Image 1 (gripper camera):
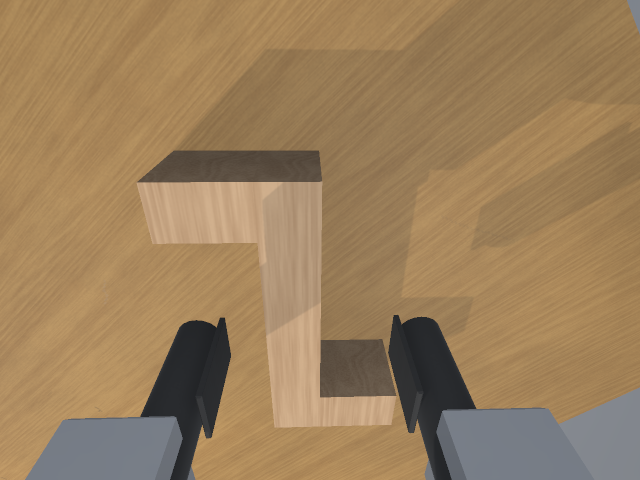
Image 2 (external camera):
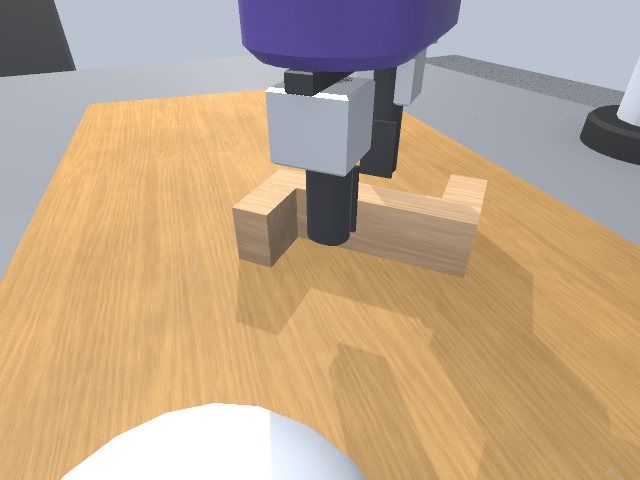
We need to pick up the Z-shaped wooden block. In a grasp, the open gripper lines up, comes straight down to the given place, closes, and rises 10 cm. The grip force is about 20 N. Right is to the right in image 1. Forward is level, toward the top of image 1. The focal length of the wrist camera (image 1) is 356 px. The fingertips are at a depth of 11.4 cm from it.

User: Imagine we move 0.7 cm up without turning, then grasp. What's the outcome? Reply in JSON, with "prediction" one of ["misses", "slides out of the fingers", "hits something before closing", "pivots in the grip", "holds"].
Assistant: {"prediction": "misses"}

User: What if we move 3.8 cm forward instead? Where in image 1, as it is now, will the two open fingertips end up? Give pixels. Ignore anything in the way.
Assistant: (210, 231) and (404, 230)

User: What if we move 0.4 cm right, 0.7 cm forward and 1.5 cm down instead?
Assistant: (244, 290) and (394, 288)
